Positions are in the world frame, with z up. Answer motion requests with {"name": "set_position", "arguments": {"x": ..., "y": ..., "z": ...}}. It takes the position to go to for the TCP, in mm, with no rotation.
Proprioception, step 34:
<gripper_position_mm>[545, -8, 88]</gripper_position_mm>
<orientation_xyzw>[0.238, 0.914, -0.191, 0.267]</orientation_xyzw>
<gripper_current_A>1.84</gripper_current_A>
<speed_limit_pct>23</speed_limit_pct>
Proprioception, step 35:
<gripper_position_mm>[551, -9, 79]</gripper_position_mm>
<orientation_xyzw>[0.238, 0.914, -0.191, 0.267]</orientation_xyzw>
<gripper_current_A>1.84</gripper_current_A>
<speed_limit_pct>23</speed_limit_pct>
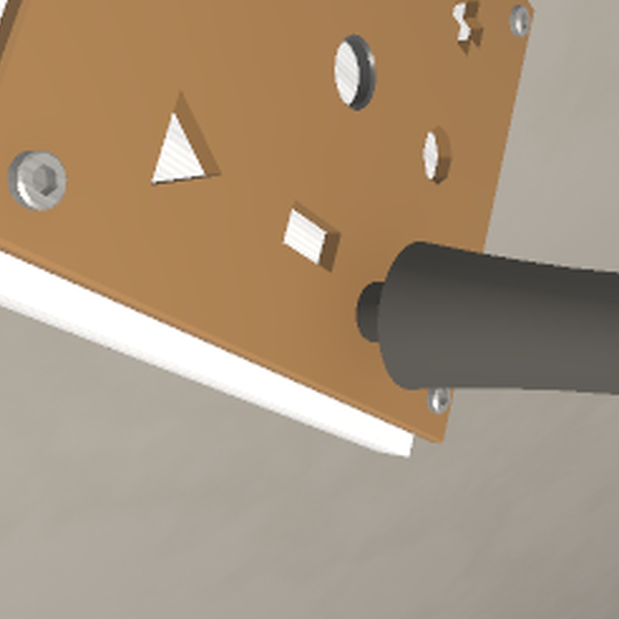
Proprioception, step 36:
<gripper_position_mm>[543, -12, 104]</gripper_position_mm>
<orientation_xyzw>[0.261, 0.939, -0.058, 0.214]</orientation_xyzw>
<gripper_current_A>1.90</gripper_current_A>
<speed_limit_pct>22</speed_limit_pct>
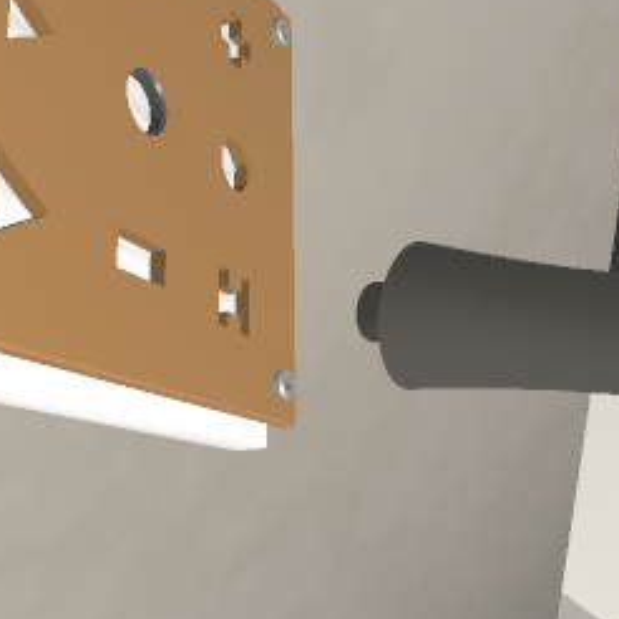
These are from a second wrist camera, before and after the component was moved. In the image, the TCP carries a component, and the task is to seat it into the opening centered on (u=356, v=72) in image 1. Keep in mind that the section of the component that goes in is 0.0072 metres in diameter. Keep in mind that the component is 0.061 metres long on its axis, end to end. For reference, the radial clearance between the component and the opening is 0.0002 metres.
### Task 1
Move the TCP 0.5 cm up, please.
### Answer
{"name": "set_position", "arguments": {"x": 543, "y": -12, "z": 109}}
